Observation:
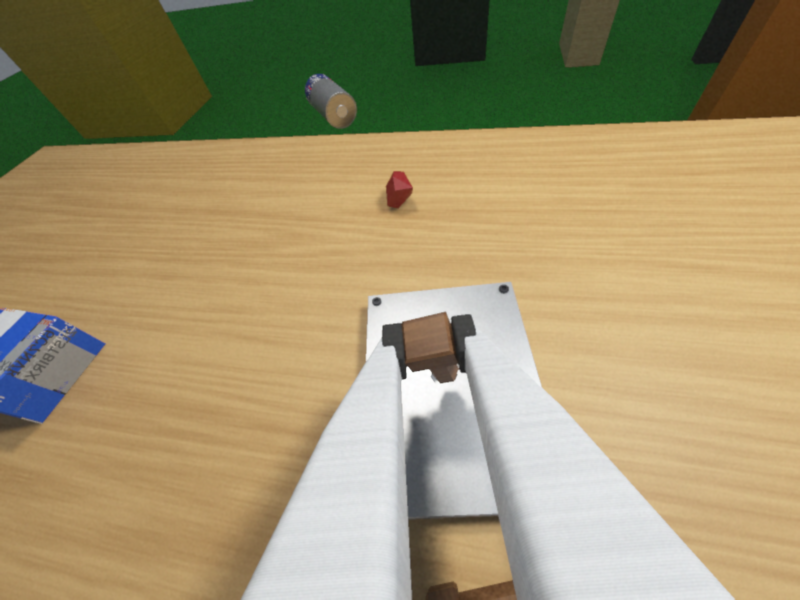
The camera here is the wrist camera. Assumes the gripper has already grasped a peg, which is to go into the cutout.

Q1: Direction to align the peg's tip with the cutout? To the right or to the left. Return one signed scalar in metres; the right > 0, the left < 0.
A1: -0.001
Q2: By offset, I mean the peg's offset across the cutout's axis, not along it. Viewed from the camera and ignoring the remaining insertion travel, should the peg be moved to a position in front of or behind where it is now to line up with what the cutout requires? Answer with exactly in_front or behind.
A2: behind
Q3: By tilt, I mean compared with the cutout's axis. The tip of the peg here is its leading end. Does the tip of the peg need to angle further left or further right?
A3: Further left
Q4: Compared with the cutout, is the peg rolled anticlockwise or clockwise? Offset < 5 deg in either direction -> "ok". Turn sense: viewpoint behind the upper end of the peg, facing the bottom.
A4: ok
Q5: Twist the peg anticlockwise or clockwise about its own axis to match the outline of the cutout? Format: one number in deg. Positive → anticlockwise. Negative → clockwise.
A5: -2.1
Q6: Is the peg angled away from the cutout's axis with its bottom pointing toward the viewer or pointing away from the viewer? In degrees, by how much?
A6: 1.5 deg away
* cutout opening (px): [443, 375]
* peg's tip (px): [445, 371]
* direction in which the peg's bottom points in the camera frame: [0.31, 0.53, 0.79]
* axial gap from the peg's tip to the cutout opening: 0.017 m
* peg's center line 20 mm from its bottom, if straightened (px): [444, 350]
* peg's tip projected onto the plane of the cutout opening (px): [445, 385]
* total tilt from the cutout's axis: 10.7 deg
